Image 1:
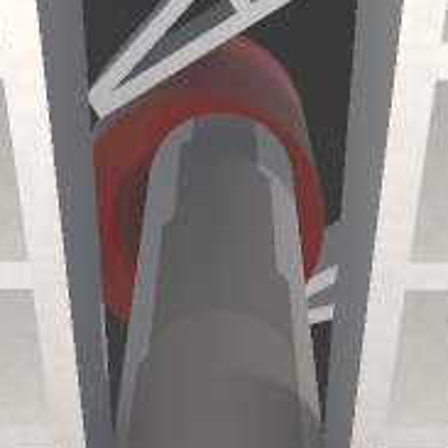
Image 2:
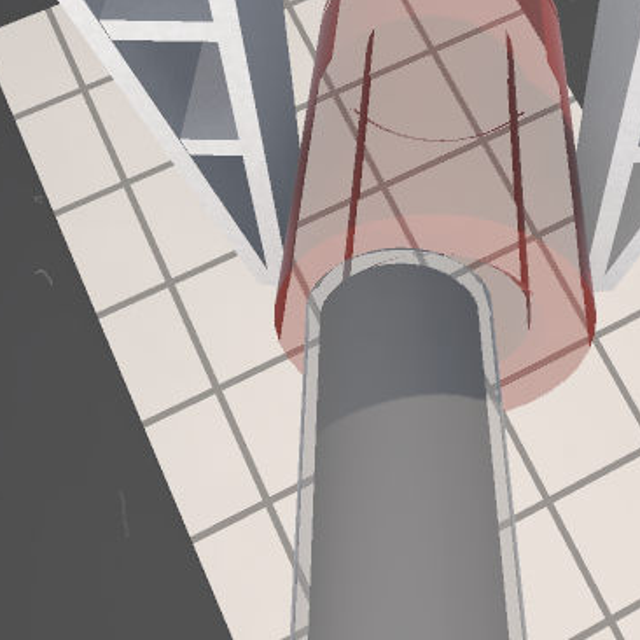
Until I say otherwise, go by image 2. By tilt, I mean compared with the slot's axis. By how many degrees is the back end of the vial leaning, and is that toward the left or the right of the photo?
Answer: 3°, toward the right.
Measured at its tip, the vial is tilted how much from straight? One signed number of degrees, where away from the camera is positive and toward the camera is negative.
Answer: -2°
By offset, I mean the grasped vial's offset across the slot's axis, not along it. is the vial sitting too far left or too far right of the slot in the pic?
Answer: too far left
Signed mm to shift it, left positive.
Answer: -3.4 mm
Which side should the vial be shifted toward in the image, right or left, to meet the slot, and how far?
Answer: Right, 3.4 mm
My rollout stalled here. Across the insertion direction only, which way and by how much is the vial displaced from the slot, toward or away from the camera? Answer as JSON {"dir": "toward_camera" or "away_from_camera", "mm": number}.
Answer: {"dir": "toward_camera", "mm": 5.4}
